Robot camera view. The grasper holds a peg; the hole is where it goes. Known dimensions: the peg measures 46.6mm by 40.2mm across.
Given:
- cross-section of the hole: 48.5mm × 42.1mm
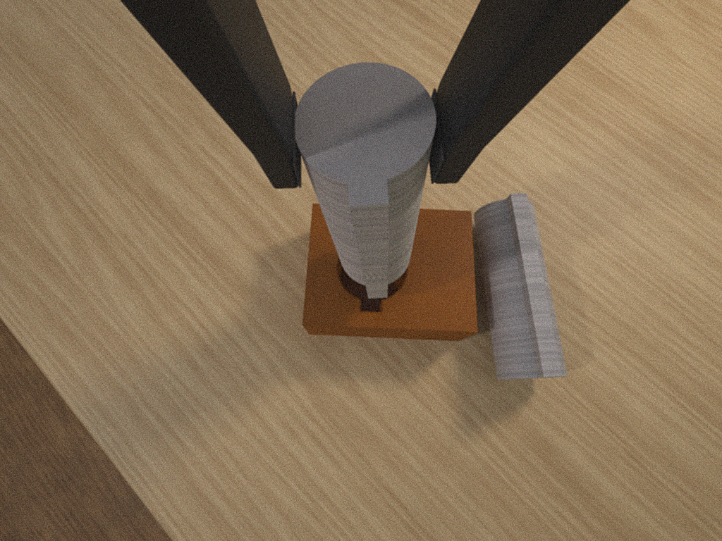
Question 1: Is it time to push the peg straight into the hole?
Not yet. Tilt the peg's rear end 5 degrees right and 2 degrees to the far side, pivoting on its tip. Twist it 5 degrees clockwise, as seen from its rear end. Move the peg 2.2 mm to the near side. Then guide it straight in.
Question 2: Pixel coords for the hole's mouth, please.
[372, 267]
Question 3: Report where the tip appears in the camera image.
[375, 252]
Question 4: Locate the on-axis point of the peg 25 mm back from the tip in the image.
[373, 236]
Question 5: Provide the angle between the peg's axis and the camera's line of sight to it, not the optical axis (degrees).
19
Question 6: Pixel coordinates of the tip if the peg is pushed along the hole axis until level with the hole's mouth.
[372, 264]
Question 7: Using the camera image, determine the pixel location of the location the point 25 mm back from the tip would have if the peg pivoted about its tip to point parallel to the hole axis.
[378, 235]
